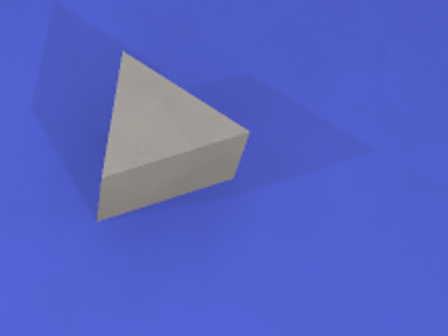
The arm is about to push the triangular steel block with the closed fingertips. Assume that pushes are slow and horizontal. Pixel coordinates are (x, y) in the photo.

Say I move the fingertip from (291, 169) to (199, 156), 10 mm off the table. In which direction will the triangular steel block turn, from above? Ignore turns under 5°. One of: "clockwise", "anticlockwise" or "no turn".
no turn

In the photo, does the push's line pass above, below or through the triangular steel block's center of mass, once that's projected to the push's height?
Through it

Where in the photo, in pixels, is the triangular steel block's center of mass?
(153, 143)

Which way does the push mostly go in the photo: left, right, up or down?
left
